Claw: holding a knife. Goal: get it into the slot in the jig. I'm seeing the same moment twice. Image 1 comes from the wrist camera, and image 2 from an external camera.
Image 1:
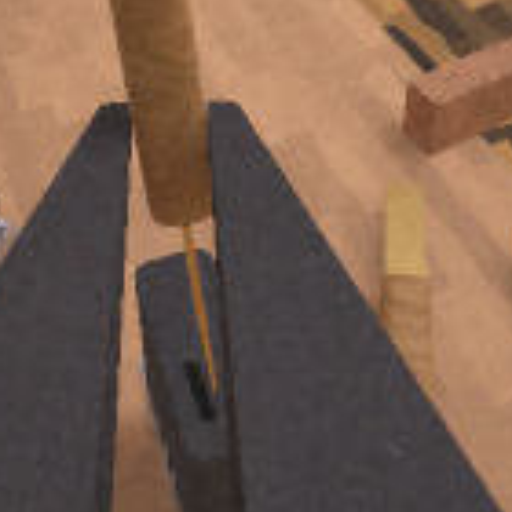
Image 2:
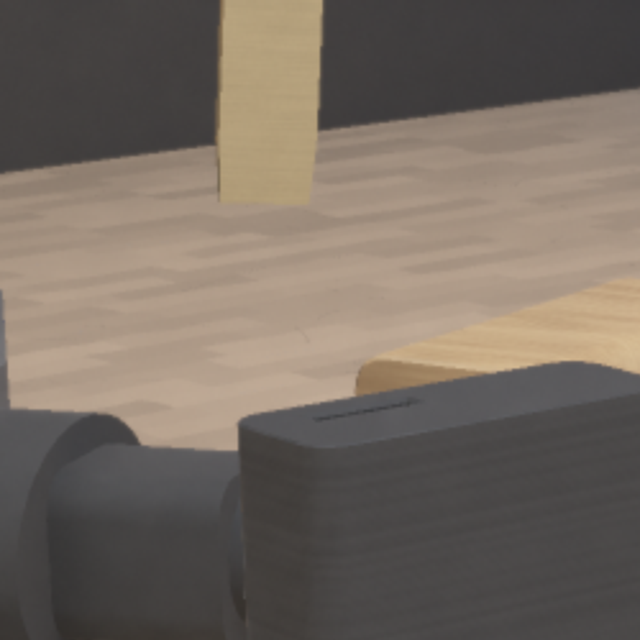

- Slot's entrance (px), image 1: (198, 388)
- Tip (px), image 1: (209, 368)
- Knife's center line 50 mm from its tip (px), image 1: (180, 192)
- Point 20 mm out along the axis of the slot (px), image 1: (195, 339)
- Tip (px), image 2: (264, 203)
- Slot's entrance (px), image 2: (363, 408)
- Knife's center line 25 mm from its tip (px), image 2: (271, 7)
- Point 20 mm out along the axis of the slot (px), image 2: (358, 261)
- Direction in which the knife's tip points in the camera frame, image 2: [-0.06, 0.98, 0.20]
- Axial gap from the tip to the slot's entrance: 29.1 mm
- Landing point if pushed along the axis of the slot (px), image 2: (273, 423)
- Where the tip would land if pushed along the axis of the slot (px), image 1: (213, 442)
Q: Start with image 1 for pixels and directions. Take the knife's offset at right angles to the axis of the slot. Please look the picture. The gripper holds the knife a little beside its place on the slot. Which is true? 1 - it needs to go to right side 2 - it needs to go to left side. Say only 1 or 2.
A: 2
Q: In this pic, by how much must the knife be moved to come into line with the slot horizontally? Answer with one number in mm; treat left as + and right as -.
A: +2.7 mm
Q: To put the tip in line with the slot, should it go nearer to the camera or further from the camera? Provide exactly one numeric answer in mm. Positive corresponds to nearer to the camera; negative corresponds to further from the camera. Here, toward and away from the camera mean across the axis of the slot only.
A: -13.7
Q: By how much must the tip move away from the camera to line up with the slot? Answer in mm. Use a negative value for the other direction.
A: +13.7
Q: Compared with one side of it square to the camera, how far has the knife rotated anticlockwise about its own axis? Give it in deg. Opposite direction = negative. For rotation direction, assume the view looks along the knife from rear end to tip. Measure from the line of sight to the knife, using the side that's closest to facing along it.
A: +4
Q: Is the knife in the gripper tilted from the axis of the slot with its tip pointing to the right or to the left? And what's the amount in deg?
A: Right, 4 deg
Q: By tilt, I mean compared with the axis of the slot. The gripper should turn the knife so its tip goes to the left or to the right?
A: So the tip goes to the left.
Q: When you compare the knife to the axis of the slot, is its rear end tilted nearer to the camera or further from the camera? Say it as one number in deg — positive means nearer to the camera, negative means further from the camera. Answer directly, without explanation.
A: -6
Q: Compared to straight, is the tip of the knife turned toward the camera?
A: Yes
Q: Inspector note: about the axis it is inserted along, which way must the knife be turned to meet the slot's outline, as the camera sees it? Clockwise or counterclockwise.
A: counterclockwise
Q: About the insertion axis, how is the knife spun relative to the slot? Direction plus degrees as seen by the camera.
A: CW 5°
